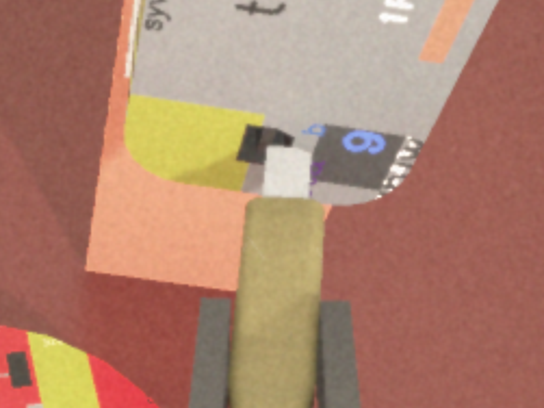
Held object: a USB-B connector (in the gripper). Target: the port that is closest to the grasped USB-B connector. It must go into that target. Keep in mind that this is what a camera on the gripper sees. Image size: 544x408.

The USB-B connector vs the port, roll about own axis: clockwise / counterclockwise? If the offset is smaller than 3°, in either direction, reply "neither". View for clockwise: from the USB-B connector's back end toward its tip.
Counterclockwise
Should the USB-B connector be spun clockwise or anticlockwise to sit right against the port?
clockwise
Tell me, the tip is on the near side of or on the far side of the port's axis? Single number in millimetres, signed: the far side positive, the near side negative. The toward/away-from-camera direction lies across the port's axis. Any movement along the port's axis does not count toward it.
0.6
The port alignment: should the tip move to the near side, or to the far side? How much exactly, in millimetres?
0.6 mm to the near side
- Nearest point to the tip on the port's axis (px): x=265, y=161
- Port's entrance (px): x=265, y=146
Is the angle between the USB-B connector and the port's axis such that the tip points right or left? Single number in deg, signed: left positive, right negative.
-3
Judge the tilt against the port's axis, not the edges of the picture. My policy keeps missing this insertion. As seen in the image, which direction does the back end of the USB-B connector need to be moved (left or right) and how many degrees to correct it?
Right, 3 degrees
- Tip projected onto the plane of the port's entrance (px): x=288, y=148
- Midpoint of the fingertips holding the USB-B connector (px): x=273, y=331
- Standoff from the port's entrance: 3.2 mm
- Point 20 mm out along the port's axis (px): x=263, y=241
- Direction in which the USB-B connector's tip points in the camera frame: [0.11, -0.84, 0.54]
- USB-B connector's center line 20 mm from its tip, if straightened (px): x=287, y=260
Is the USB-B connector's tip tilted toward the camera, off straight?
No.
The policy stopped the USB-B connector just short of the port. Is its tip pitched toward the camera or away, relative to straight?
Its tip is pitched away from the camera.
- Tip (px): x=288, y=163
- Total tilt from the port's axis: 5°
